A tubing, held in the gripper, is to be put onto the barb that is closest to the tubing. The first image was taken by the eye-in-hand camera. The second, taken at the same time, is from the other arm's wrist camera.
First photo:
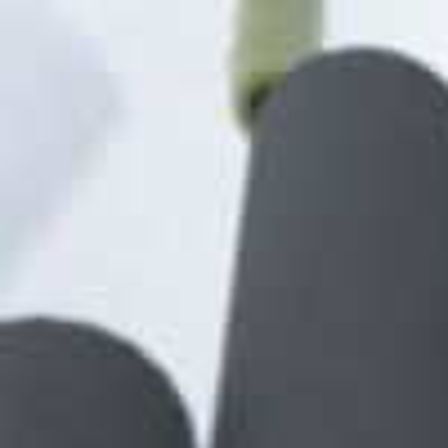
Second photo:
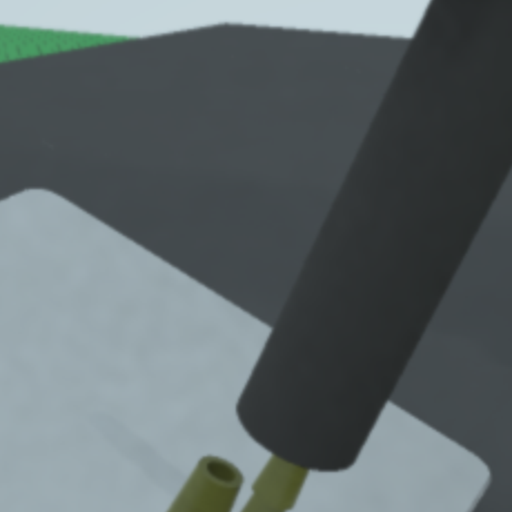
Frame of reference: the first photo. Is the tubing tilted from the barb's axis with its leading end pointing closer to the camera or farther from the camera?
farther

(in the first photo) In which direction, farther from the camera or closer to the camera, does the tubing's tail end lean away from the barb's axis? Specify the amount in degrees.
2.2 degrees closer

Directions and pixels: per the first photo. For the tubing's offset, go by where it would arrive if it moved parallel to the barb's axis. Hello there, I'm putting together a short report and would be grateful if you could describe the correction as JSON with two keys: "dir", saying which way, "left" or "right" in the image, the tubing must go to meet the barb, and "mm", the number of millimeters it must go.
{"dir": "left", "mm": 5}

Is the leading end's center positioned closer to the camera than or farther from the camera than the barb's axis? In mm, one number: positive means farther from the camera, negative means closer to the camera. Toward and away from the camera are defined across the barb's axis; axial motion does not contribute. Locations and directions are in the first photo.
0

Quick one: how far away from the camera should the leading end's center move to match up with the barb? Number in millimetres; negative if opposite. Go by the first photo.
0
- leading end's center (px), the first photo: [363, 153]
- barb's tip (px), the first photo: [272, 108]
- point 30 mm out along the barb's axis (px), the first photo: [251, 339]
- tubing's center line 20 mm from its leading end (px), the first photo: [361, 291]
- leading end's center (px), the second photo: [295, 433]
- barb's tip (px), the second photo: [221, 471]
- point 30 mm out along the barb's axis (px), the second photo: [377, 171]
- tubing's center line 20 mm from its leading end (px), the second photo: [397, 232]
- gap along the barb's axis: 5 mm
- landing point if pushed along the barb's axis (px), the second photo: [269, 482]
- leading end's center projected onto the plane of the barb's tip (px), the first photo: [363, 118]

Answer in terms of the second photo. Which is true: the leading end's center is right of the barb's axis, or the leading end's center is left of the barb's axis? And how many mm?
4 mm right
